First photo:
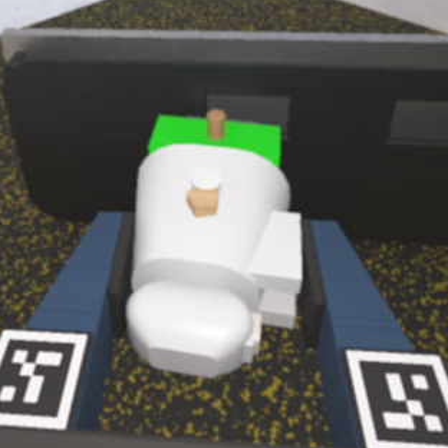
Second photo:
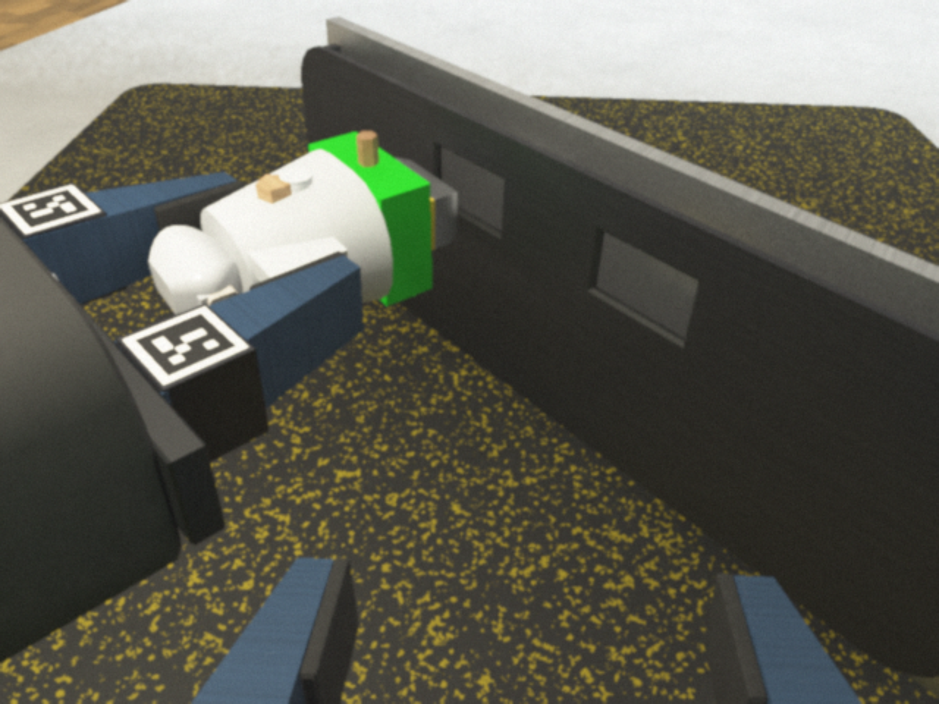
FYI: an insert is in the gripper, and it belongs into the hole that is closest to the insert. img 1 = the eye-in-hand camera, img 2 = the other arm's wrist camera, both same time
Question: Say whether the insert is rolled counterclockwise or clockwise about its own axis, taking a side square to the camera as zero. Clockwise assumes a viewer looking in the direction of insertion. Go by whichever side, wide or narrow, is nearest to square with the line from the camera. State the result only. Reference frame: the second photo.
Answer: Clockwise
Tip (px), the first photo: (222, 133)
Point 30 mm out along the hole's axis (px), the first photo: (247, 186)
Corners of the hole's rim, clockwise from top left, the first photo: (206, 96), (290, 98), (287, 137), (207, 134)
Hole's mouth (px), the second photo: (466, 189)
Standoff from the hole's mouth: 5 mm
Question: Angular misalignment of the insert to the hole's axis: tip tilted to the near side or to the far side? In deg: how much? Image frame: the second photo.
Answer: Near side, 4 degrees
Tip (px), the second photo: (433, 196)
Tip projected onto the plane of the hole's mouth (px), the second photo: (447, 191)
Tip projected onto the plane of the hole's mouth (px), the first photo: (222, 124)
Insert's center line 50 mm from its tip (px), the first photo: (197, 276)
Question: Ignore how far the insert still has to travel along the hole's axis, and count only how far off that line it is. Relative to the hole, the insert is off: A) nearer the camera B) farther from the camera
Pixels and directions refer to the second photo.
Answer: B
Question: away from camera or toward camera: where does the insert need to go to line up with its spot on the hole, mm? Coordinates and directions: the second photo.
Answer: toward camera, 8 mm
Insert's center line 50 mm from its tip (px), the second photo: (247, 258)
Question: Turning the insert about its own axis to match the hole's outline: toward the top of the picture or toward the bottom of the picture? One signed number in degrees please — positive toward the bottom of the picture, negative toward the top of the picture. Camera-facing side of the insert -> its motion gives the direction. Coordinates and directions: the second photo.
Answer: -1
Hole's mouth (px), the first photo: (247, 117)
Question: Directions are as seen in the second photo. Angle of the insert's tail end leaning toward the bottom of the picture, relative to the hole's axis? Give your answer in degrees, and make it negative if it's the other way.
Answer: -1
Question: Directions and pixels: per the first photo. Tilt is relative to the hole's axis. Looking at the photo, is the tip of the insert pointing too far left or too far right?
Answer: It's pointing too far right.
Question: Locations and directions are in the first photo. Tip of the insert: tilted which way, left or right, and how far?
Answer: 4° to the right
